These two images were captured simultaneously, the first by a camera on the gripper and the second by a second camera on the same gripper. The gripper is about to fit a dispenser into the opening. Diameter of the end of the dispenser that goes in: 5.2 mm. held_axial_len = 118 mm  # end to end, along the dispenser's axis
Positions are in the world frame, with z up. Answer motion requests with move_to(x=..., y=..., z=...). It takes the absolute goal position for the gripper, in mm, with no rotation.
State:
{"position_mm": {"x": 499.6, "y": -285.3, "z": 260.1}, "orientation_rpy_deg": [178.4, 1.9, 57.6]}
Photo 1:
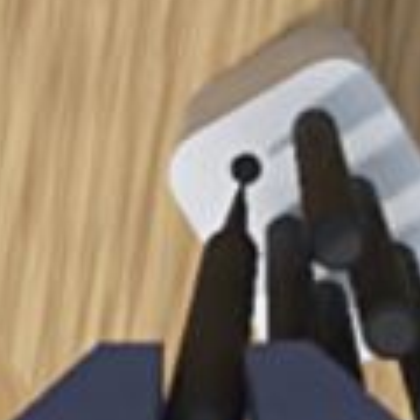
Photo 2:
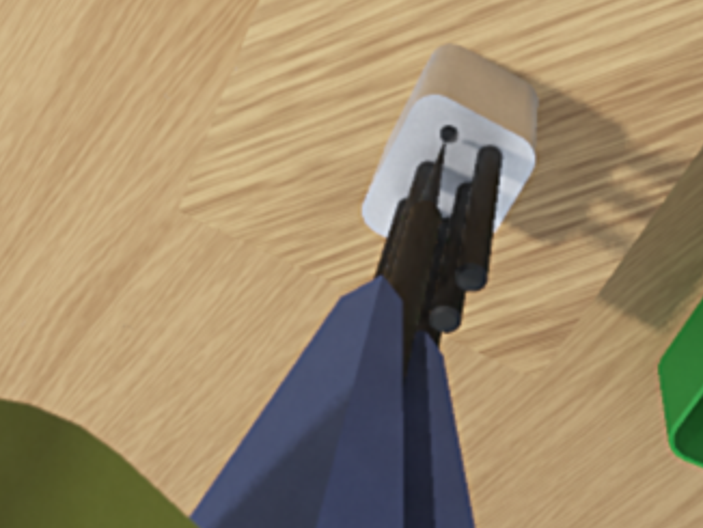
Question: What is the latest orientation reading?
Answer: [178.4, 1.9, 57.6]

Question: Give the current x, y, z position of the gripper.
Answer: {"x": 499.6, "y": -285.3, "z": 260.1}
